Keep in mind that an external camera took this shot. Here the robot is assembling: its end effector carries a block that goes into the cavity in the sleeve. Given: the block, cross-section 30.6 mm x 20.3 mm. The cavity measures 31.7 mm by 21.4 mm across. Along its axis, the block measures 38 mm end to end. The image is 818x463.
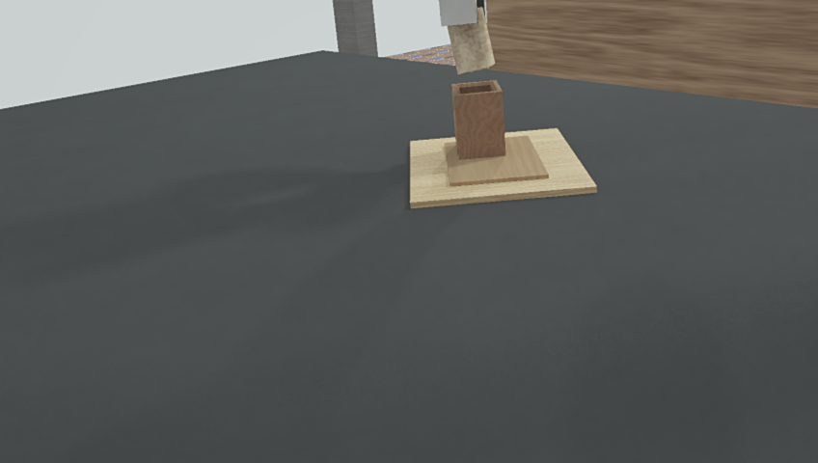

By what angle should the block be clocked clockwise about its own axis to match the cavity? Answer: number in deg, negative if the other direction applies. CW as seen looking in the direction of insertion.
-11.9
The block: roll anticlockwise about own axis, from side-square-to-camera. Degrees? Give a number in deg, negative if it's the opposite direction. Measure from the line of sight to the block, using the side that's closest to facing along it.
-9.6
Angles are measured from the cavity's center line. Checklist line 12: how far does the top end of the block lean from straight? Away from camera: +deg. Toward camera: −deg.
6.5°
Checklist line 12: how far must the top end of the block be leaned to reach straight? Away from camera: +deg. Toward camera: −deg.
-6.5°
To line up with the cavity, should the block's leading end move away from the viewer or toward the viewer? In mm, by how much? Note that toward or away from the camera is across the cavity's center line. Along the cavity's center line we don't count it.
Hard to tell from this view: probably between 9 mm toward and 6 mm away. A closer look or another angle would help.
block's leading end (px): (476, 69)
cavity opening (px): (475, 87)
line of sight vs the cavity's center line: 79.5°
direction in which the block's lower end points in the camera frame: [0.24, 0.95, 0.20]
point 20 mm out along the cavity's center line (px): (473, 57)
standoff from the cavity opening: 12 mm
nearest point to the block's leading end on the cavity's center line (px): (474, 69)
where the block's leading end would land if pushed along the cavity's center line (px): (478, 87)
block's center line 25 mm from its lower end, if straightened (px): (474, 30)
